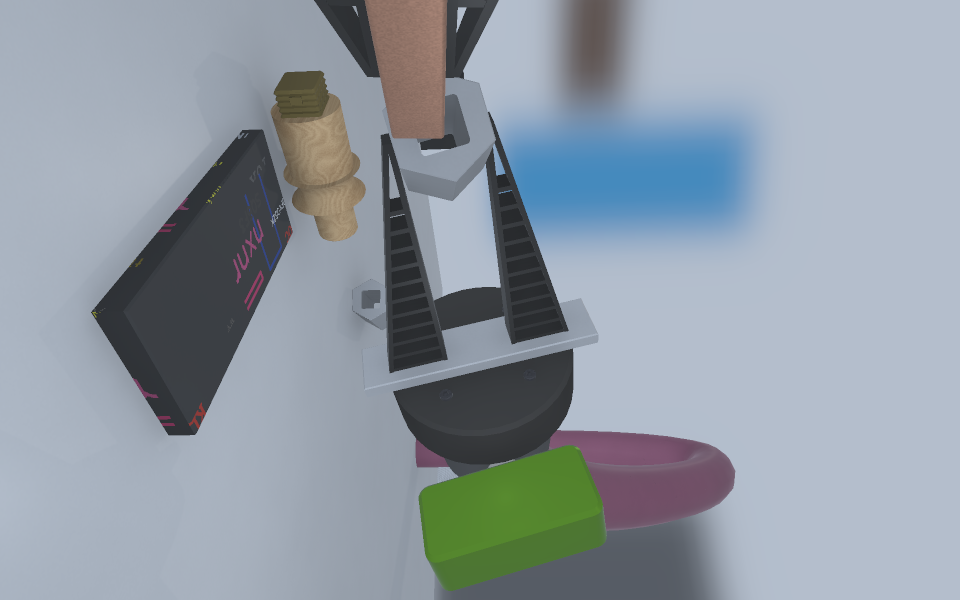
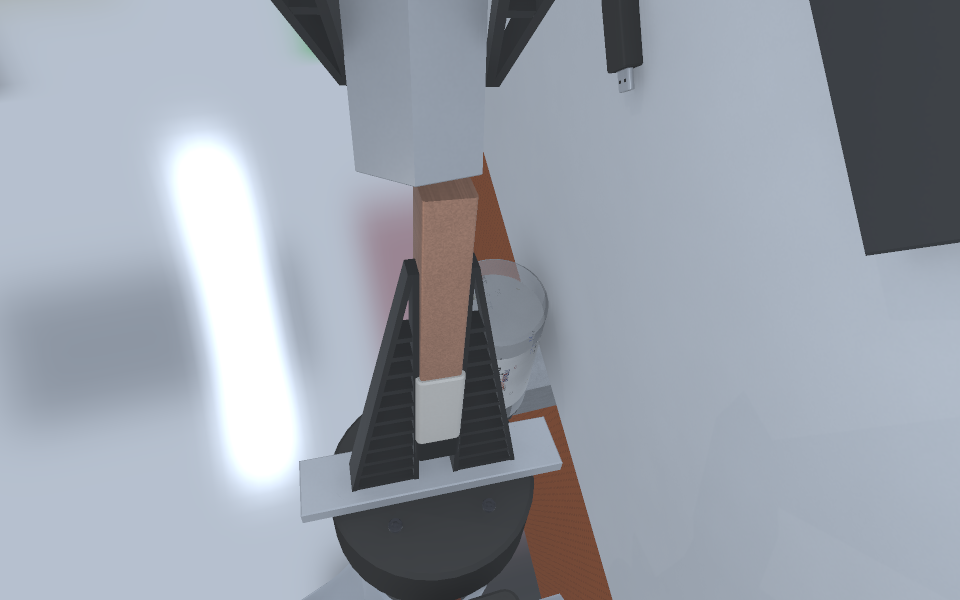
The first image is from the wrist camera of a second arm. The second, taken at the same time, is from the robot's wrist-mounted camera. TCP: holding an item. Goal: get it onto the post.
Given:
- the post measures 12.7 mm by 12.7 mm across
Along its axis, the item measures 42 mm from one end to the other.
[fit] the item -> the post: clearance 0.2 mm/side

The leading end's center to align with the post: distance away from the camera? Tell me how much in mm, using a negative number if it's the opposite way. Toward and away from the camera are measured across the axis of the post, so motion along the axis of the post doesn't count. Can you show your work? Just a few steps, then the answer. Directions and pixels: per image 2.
Image 2: leading end at (422, 160), post at (445, 184)
Image 1: leading end at (439, 125), post at (417, 113)
Let g be the gap along the axis, d the offset away from image 2's camera, and s the offset to the right in image 2
s ≈ -5.1 mm
In image 2 it looks 4.6 mm out along the axis: 0.85 g + 0.53 d + 0.01 s = 4.6
In image 1 it looks 3.0 mm out along the axis: 0.44 g - 0.89 d + 0.14 s = 3.0
Solving: g = 6.2 mm, d = -1.1 mm
Answer: 1.1
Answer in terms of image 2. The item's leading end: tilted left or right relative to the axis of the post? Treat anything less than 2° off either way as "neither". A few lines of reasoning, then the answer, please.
Leading end at (422, 160)
20 mm back along its center line: (419, 61)
If it were straight, that would be at (423, 67)
The difference has a component of 4.6 px left
At about 5.22 px/mm, that's 4.6 / 5.22 = 0.9 mm
Its back end leans asin(0.9 / 20) = 3° that way, so its leading end points right
Answer: Right
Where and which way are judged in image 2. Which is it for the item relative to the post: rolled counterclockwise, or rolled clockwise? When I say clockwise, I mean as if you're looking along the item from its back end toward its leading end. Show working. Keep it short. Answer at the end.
Across its leading end, its midline runs from (362, 159) to (482, 162)
Matched to the post, that would run from (361, 165) to (480, 156)
So it's rolled about 16° clockwise
Answer: Clockwise
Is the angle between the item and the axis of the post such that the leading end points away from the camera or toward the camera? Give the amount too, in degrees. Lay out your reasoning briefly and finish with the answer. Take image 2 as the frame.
Leading end at (422, 160)
20 mm back along its center line: (419, 61)
If it were straight, that would be at (423, 67)
The difference has a component of 7.2 px away from the camera
At about 2.01 px/mm, that's 7.2 / 2.01 = 3.6 mm
Its back end leans asin(3.6 / 20) = 10° that way, so its leading end points toward the camera
Answer: Toward, 10°
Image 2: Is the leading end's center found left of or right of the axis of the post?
Left
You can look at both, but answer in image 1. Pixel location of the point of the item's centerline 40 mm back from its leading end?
(439, 156)
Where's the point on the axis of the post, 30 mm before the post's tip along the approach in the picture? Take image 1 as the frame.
(421, 160)
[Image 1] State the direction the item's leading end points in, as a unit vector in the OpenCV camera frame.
[0.06, 0.04, -1.00]
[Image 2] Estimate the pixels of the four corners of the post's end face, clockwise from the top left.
(412, 171), (465, 167), (479, 197), (422, 202)
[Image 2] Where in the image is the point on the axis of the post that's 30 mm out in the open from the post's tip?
(451, 46)
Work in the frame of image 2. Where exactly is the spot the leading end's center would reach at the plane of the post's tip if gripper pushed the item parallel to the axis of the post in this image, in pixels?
(422, 185)
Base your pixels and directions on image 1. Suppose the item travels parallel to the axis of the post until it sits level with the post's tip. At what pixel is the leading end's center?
(439, 113)
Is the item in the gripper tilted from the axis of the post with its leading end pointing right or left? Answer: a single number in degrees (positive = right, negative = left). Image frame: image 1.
-1
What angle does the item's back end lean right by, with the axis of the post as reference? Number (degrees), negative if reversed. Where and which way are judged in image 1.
1
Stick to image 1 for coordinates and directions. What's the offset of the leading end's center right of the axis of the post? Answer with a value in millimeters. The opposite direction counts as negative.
5.2
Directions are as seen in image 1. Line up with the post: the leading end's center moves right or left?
Left
